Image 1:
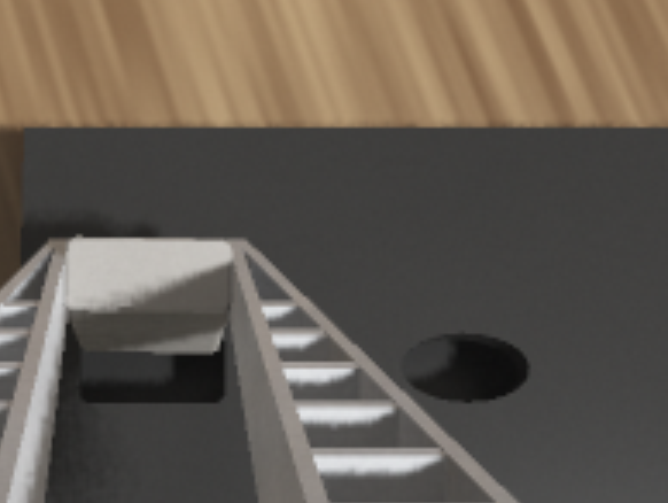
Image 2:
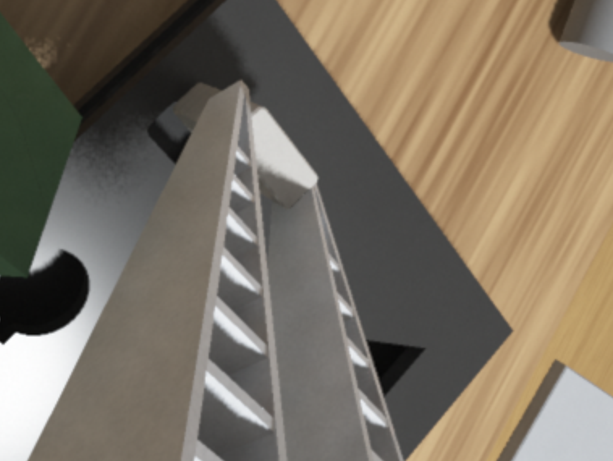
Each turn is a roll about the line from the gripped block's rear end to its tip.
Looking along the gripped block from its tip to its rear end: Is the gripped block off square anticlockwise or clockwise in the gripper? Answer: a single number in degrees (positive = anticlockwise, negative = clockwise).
+1
